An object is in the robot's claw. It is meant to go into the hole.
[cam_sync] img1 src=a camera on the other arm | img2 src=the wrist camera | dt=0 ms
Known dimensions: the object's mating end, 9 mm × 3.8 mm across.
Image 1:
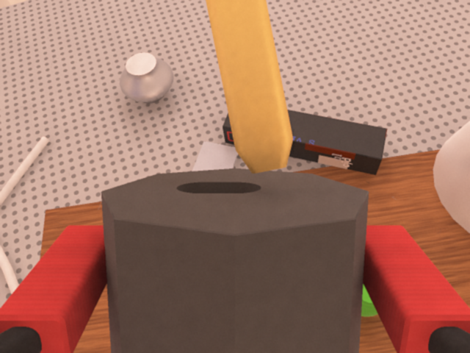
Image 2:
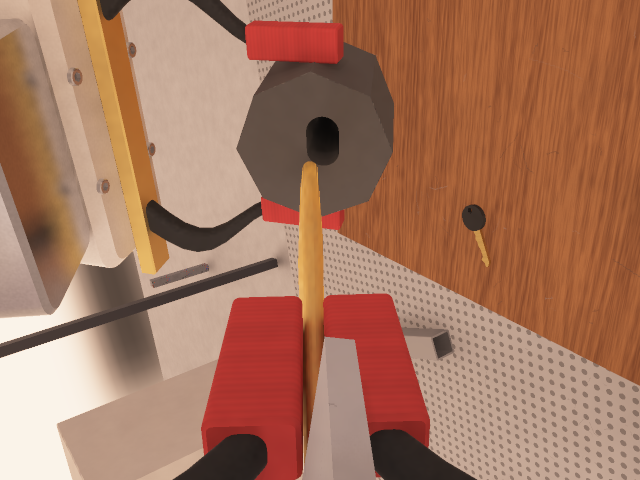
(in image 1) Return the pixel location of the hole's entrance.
[219, 187]
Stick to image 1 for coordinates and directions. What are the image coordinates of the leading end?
[269, 170]
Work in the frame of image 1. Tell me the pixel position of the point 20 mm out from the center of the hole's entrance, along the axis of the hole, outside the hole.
[218, 61]
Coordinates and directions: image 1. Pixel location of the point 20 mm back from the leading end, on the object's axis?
[243, 41]
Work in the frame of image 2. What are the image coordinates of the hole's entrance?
[322, 141]
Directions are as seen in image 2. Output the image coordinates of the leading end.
[308, 174]
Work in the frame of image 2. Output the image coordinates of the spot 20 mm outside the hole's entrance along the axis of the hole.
[313, 175]
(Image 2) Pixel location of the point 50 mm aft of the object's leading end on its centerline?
[310, 241]
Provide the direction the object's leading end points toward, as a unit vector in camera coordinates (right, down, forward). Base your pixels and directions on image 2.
[-0.02, -0.36, 0.93]
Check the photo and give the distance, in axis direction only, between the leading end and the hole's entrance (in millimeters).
3.5 mm
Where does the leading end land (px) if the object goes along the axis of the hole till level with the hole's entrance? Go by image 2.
[310, 168]
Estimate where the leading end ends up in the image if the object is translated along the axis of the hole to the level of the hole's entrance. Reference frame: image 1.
[268, 192]
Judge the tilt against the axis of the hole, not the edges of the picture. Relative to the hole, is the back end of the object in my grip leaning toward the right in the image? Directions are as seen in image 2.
Yes
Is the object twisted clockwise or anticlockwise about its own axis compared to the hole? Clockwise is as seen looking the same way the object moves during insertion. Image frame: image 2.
Clockwise
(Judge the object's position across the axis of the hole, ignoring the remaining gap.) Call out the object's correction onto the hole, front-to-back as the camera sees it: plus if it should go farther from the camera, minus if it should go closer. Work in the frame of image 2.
-8.6 mm
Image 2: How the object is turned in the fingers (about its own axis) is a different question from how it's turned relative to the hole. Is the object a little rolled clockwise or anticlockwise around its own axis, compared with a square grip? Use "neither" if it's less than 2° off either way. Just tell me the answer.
Clockwise
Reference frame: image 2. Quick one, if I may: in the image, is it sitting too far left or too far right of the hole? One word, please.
left
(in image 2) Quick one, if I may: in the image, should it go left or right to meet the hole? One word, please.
right
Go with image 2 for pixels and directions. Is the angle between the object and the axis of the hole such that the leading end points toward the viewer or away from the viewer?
Away
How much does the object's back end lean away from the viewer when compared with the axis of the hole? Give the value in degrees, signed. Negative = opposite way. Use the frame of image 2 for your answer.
-13
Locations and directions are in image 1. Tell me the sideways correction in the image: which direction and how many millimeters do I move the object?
Left, 8.0 mm
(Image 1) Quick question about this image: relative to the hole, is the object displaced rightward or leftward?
It's displaced rightward.
